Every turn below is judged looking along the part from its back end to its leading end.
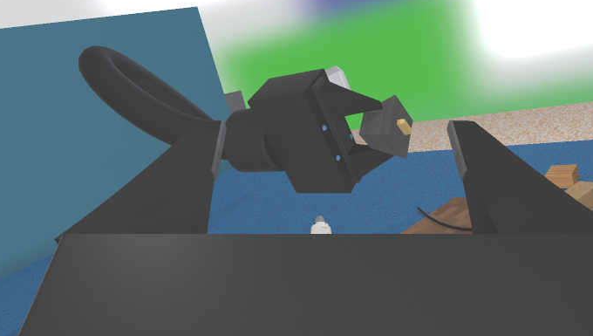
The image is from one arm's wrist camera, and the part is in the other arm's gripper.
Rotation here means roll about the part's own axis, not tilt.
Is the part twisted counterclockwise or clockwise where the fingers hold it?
Clockwise
